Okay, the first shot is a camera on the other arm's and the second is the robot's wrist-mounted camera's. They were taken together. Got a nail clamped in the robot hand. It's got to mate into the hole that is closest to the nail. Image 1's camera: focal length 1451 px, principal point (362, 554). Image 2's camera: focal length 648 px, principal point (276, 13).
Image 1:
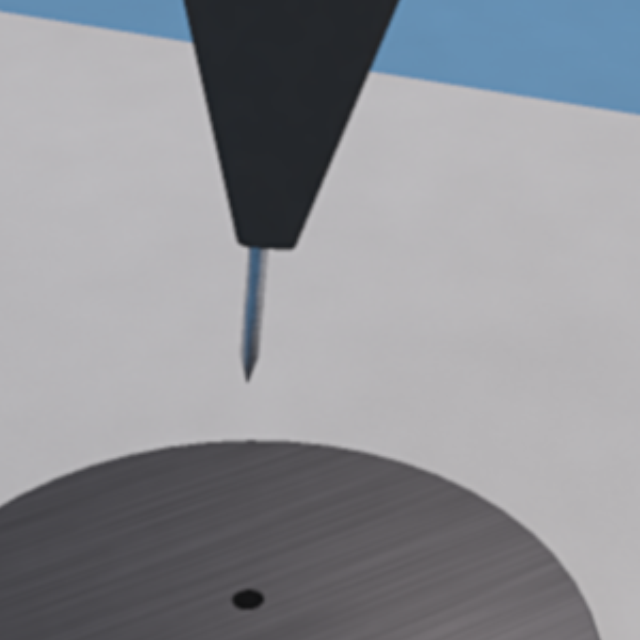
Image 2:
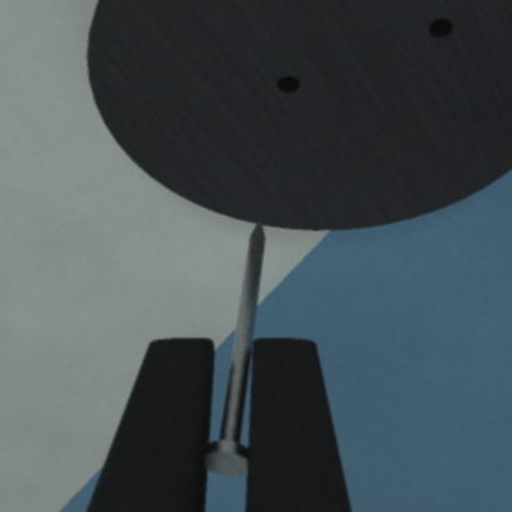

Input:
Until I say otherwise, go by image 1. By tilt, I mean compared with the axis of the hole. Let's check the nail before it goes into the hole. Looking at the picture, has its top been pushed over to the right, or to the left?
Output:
Right
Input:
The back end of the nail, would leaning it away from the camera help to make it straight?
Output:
No
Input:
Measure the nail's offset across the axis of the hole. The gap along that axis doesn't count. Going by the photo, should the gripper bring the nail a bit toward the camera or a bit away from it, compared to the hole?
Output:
A bit toward the camera, 4.2 mm.
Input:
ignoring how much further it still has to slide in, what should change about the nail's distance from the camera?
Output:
make it closer
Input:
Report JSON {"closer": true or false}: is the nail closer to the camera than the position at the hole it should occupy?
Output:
{"closer": false}
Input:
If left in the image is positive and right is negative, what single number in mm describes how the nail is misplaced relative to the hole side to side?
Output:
-1.2 mm
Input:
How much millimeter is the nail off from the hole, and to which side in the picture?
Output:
1.2 mm to the right
